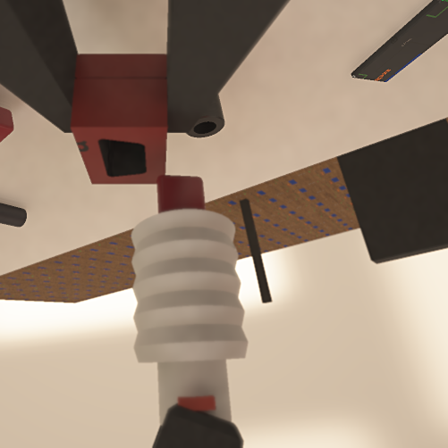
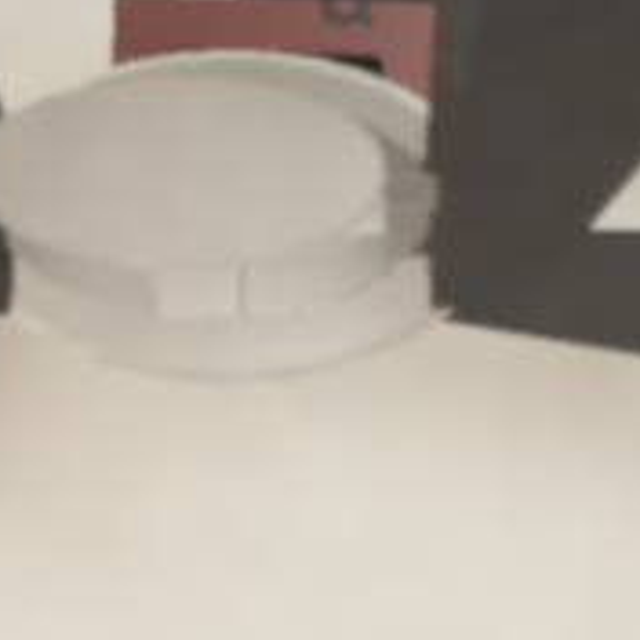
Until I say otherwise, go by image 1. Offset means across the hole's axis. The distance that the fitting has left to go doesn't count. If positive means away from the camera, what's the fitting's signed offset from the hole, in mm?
+0.7 mm
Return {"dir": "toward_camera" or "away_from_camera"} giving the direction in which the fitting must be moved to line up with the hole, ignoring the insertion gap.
{"dir": "toward_camera"}
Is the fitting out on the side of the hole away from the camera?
Yes
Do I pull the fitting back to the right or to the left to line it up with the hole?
left
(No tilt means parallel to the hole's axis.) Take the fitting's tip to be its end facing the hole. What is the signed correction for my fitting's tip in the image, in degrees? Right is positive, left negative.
2°
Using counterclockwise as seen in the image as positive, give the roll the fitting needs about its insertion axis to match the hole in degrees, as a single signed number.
-3
